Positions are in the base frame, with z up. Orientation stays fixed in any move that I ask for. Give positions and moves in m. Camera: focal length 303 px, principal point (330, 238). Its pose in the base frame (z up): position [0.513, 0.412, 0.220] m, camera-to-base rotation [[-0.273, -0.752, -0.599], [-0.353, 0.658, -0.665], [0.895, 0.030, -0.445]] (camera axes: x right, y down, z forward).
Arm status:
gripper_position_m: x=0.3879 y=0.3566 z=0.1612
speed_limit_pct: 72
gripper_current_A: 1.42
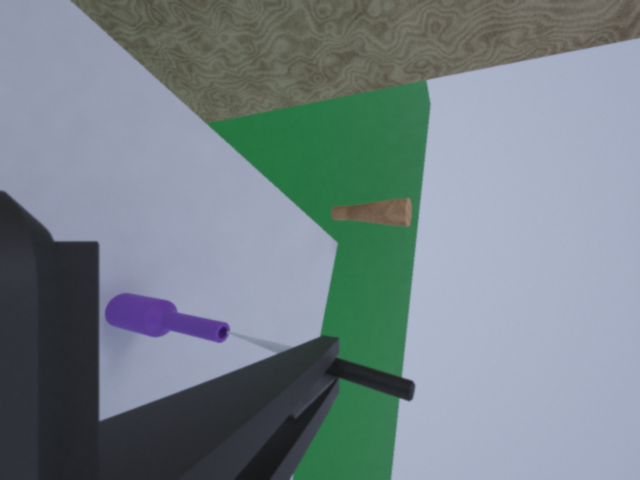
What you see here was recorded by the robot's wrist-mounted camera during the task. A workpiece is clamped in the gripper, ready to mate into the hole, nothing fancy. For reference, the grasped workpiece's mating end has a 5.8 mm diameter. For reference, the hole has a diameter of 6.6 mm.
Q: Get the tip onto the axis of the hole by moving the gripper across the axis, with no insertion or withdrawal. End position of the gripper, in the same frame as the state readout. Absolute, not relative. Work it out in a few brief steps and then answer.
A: Now at x=0.3879 y=0.3566 z=0.1612
Move by x=-0.0030 y=-0.0005 z=0.0000
x: 0.3879 - 0.0030 = 0.3849
y: 0.3566 - 0.0005 = 0.3561
z: 0.1612 + 0.0000 = 0.1612
So: x=0.3849 y=0.3561 z=0.1612
